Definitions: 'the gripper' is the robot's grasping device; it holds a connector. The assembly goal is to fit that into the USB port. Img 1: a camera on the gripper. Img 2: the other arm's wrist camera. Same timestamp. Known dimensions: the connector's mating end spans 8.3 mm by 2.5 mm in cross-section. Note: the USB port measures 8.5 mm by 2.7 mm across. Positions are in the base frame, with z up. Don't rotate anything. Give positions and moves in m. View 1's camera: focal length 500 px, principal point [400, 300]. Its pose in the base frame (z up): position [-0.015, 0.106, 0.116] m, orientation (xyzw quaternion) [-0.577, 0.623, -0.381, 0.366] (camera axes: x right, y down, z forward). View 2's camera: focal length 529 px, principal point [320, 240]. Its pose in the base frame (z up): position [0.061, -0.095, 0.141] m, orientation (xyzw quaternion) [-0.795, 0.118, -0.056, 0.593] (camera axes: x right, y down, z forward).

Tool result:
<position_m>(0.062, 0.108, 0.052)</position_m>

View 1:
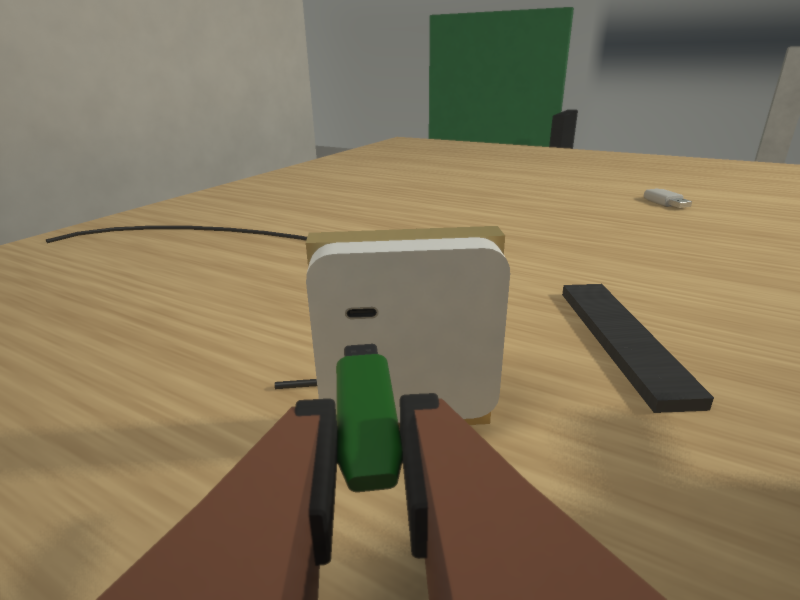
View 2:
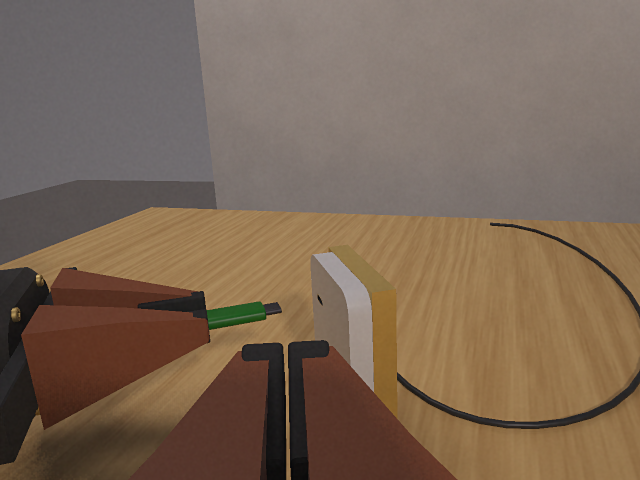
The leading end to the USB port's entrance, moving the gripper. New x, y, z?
(0.080, 0.108, 0.053)
